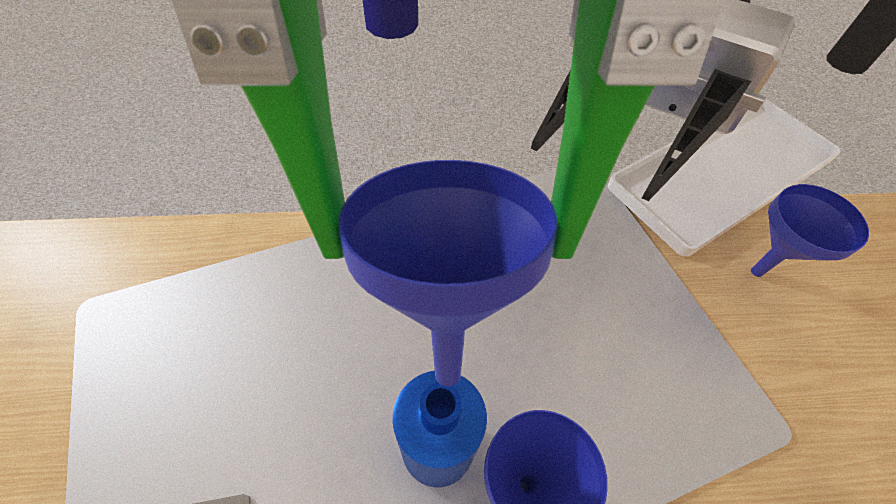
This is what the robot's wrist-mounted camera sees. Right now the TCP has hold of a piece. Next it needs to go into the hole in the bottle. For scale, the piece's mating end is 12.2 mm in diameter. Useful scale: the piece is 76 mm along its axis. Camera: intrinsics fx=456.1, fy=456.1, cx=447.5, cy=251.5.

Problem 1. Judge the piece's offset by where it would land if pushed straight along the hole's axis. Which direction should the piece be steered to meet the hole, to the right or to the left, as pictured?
It should be steered to the left.
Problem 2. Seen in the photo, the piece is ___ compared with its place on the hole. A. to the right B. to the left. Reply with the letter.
A
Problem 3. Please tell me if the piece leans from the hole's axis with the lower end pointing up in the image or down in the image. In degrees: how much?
down, 18°
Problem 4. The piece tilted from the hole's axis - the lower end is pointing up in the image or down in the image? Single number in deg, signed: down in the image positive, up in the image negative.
+18
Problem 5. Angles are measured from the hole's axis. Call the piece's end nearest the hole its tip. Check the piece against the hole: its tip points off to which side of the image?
Right
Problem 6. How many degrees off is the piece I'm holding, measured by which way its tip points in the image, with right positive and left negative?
2°
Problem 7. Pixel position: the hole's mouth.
[440, 403]
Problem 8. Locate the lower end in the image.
[448, 375]
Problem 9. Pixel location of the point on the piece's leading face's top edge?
[448, 364]
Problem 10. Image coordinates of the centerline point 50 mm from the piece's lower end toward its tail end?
[448, 279]
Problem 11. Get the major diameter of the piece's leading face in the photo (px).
25 px
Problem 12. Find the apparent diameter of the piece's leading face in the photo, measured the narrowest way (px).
21 px
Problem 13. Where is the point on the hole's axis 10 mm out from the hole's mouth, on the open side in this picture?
[441, 397]
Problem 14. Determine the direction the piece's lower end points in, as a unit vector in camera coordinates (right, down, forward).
[0.00, 0.77, 0.64]
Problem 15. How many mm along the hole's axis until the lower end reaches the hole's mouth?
Can't tell exactly from nearly end-on: roughly 32 to 55 mm. A side view would help.
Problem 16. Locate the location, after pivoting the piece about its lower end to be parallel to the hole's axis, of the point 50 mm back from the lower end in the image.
[453, 321]
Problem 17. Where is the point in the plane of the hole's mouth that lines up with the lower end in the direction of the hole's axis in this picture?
[445, 402]
